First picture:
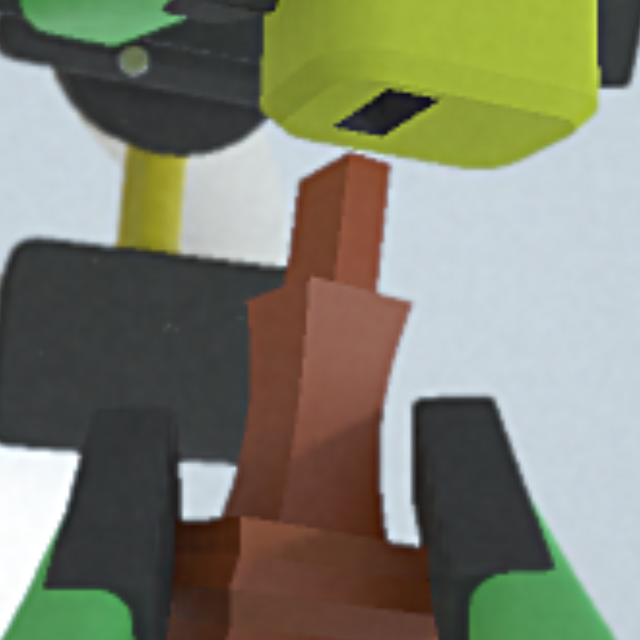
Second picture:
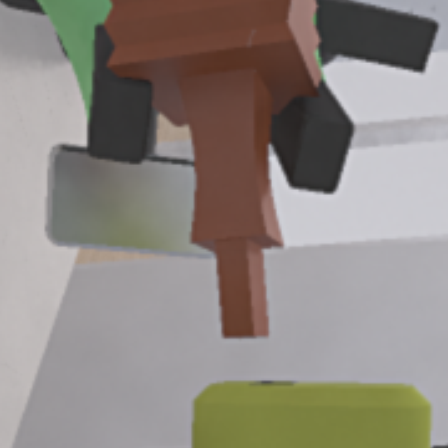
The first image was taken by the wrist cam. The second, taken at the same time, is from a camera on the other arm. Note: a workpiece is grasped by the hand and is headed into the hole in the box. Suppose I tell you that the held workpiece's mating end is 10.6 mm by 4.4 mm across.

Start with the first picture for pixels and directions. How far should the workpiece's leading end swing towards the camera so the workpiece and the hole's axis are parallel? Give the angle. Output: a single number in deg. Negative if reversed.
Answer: 2

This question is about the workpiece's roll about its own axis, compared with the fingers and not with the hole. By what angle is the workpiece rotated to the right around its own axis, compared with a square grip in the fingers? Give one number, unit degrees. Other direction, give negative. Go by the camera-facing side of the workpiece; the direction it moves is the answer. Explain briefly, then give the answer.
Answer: Across its leading end, its midline runs from [324, 165] to [362, 176]
Square in the fingers, that would run from [321, 168] to [365, 173]
So it's rolled about 27° to the right
=> 27

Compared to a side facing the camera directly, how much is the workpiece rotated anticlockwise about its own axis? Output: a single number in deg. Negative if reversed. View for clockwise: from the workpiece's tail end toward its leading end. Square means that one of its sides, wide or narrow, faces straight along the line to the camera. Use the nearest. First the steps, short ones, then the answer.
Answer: Across its leading end, its midline runs from [324, 165] to [362, 176]
Square to the camera, that would run from [321, 168] to [365, 173]
So it's rolled about 26° clockwise
=> -26

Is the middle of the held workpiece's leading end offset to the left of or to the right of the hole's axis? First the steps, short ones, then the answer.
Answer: Leading end at [343, 171], hole at [385, 113]
Gap along the axis ≈ 6.3 mm
Pushed straight in, it lands at [345, 108]
Its miss has a component of 39.8 px to the left
Scale that way ≈ 10.41 px/mm
Offset = 39.8 / 10.41 = 3.8 mm
=> left

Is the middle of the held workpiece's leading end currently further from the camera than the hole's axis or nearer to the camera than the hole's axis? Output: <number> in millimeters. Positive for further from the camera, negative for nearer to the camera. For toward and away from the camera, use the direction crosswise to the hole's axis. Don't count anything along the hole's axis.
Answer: -1.1
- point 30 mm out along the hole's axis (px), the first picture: [378, 423]
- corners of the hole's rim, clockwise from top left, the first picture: [332, 127], [387, 88], [441, 99], [382, 136]
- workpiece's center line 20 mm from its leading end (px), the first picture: [318, 377]
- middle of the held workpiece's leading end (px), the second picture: [247, 337]
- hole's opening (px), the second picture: [275, 383]
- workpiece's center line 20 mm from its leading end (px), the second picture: [235, 193]
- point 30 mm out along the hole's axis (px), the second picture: [278, 166]
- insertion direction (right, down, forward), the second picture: [-0.01, 1.00, 0.03]
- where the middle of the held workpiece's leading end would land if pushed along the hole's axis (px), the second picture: [246, 382]

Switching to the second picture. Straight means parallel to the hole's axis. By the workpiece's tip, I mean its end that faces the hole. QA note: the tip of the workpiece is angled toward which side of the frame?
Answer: Right

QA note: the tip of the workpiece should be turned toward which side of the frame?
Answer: Left
